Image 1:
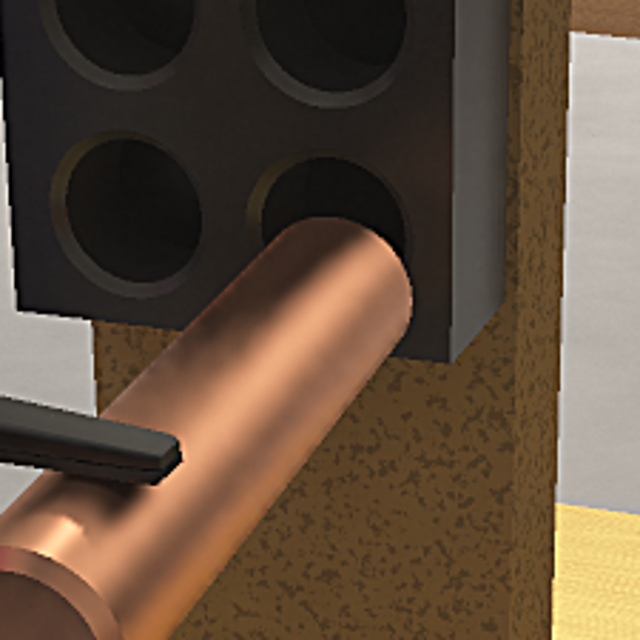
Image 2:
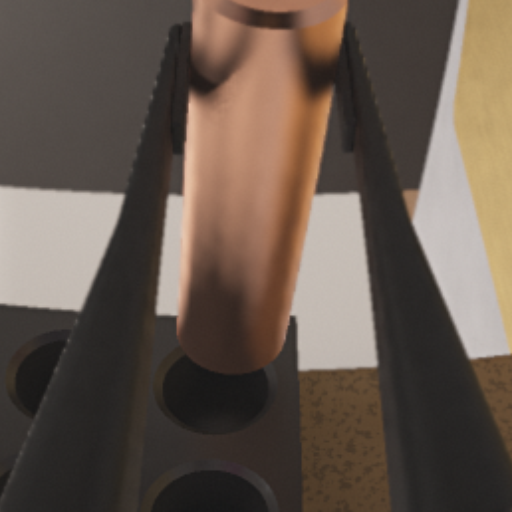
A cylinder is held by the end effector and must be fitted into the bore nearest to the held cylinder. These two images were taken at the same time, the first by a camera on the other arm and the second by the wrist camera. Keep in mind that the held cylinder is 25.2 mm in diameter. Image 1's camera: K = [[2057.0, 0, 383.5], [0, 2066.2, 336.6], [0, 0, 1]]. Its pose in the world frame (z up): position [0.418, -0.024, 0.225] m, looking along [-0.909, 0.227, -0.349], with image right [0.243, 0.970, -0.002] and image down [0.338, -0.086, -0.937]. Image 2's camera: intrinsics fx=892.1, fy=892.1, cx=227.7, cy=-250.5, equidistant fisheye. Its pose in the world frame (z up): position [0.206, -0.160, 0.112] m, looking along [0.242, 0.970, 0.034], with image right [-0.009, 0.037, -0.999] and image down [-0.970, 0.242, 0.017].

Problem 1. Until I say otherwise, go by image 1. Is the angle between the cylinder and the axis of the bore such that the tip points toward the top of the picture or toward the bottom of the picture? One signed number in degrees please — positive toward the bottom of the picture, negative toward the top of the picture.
-5.2
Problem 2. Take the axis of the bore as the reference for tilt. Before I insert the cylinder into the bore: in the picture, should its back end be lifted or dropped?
Lifted
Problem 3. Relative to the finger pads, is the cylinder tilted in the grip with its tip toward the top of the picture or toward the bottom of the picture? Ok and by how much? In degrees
5.2° up
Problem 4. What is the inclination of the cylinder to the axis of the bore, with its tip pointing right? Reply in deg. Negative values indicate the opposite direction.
0.3
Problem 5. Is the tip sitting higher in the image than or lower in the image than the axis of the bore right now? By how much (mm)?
3.8 mm lower
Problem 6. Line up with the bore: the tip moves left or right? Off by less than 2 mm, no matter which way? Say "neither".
Left
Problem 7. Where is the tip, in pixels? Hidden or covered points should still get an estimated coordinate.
[340, 286]
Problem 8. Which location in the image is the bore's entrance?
[328, 235]
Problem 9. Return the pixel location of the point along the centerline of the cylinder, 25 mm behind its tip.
[281, 353]
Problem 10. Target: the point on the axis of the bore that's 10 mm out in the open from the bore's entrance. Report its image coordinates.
[306, 253]
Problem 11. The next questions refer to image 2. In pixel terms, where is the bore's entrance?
[215, 383]
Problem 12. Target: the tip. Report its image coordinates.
[230, 334]
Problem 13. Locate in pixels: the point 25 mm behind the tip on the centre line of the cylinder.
[238, 274]
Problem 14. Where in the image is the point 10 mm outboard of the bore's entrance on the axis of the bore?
[213, 363]
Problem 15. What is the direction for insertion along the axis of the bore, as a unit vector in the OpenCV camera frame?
[0.03, 0.95, 0.33]
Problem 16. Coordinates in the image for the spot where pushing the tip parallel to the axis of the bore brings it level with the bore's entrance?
[232, 361]
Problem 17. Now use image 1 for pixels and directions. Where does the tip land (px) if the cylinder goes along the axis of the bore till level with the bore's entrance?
[367, 262]
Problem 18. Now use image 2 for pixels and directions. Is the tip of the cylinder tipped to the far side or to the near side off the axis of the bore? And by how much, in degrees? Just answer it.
0.7° to the far side
